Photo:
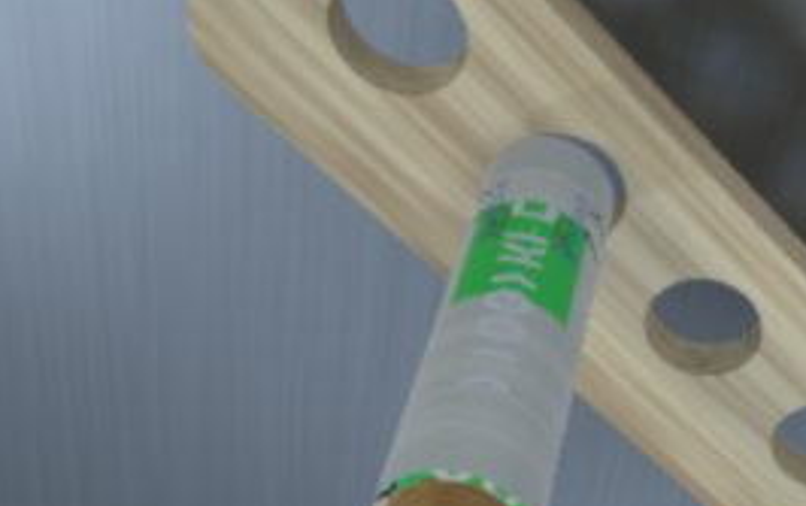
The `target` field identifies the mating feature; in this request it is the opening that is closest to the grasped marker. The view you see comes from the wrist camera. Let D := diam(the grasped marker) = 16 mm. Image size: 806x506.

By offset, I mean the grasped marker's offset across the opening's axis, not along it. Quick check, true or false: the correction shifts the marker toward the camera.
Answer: False

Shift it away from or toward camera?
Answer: Away

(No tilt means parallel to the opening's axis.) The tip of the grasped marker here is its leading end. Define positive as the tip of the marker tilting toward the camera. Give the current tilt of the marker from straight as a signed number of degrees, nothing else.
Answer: -1.7

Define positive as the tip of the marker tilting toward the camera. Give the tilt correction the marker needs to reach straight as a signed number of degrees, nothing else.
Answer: 1.7

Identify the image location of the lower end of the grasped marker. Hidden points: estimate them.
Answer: (550, 190)

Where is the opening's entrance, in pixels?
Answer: (562, 191)

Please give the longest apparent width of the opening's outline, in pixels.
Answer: 132 px

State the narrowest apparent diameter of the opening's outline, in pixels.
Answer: 109 px

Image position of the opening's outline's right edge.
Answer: (625, 209)

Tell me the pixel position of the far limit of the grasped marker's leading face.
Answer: (539, 237)

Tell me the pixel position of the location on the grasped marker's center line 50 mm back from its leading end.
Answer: (482, 435)

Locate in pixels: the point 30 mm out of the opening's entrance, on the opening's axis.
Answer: (531, 327)

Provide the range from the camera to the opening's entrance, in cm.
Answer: 21.5 cm

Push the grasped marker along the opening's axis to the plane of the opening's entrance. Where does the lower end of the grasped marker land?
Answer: (557, 163)
